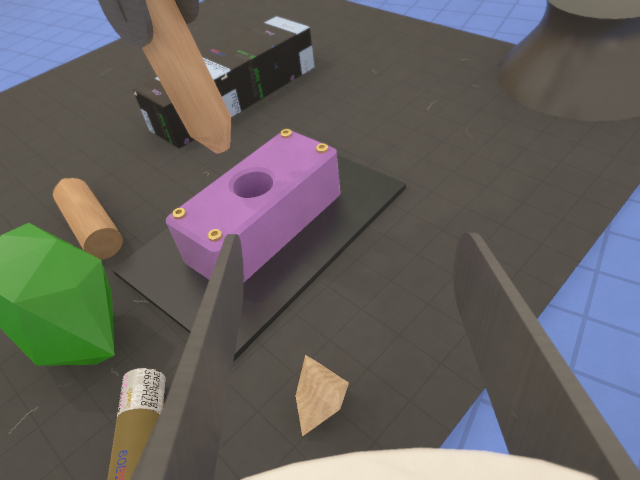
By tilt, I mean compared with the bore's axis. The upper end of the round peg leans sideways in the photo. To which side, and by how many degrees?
Left, 11°
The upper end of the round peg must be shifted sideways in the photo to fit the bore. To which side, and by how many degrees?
Right, 11°
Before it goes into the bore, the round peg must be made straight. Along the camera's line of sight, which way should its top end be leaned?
Toward the camera
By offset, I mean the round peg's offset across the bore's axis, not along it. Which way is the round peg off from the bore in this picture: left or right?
left
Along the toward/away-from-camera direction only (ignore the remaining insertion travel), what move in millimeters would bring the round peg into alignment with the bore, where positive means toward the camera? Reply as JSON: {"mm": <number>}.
{"mm": -2.3}
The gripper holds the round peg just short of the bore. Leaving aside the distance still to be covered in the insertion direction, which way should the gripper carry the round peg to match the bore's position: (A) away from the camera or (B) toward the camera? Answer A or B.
A
